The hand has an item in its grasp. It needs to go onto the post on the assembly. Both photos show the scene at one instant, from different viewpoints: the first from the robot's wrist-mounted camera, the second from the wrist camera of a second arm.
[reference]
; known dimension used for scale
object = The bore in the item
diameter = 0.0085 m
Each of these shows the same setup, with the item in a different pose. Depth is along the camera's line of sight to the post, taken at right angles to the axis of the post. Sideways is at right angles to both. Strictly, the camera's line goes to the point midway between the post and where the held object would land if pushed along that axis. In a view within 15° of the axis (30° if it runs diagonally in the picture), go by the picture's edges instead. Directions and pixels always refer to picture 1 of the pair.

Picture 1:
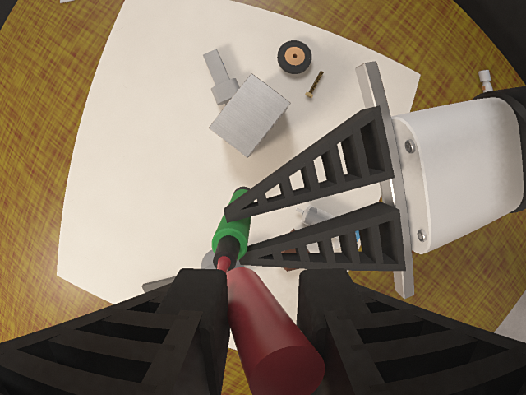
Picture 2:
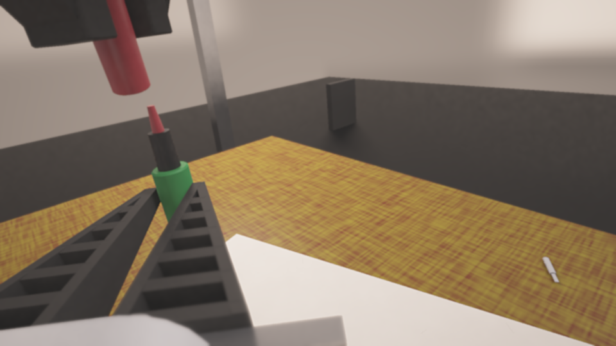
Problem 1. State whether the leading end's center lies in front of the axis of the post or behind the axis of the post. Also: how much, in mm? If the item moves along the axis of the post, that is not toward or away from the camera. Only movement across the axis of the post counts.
in front, 1.6 mm
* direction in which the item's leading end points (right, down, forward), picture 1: [-0.24, -0.05, 0.97]

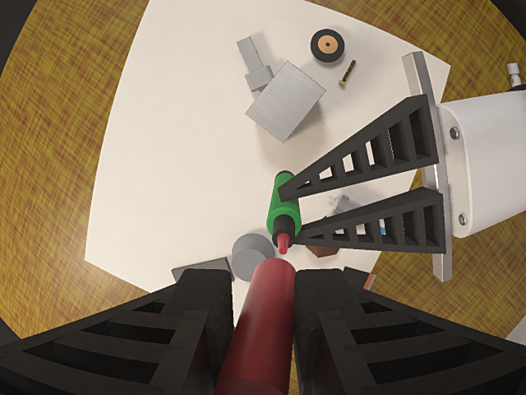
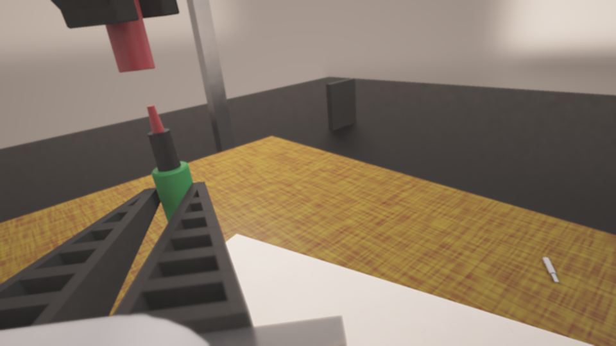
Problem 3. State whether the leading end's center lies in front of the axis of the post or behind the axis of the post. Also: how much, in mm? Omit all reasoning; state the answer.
behind, 1.9 mm
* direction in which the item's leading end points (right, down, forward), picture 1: [0.13, -0.25, 0.96]

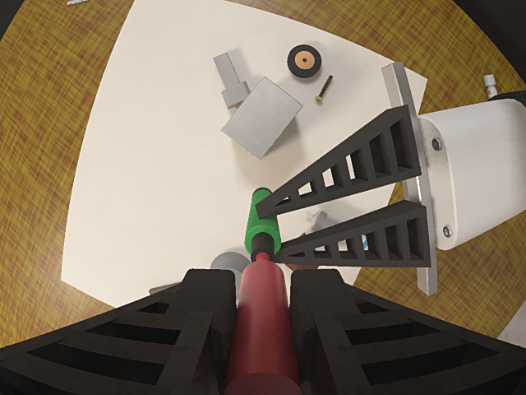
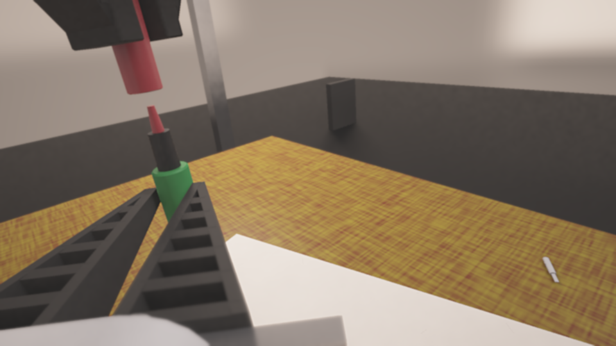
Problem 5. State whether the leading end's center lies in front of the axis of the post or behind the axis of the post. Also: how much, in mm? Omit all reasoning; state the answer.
0.0 mm
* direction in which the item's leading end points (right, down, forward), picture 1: [0.00, -0.19, 0.98]

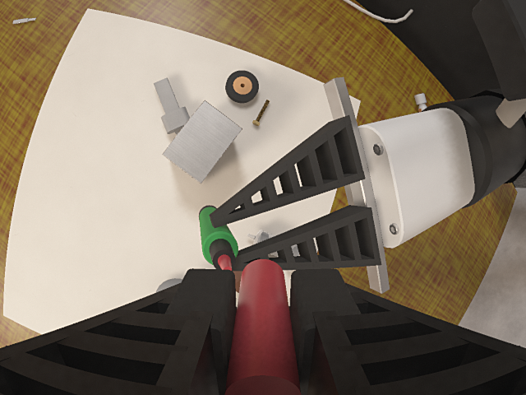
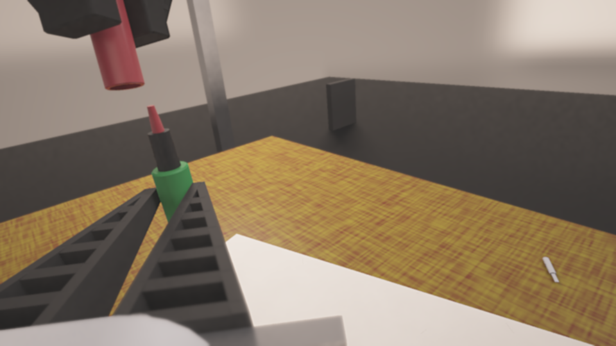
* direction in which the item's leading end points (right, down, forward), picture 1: [0.00, -0.21, 0.98]

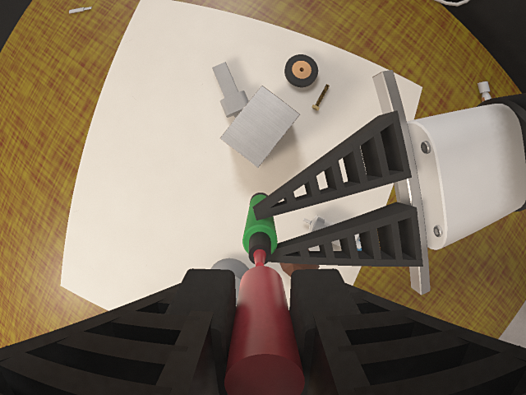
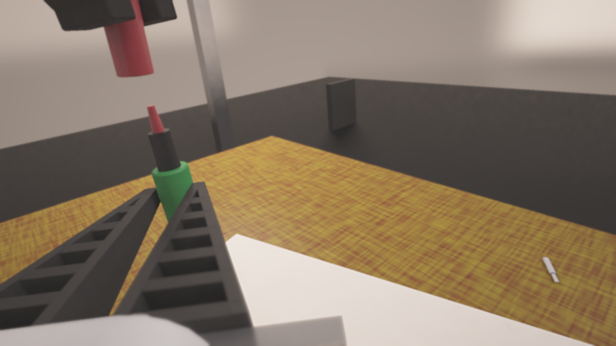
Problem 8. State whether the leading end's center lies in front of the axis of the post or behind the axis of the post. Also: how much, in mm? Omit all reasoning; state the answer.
behind, 1.2 mm
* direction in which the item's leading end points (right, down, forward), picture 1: [-0.01, -0.08, 1.00]
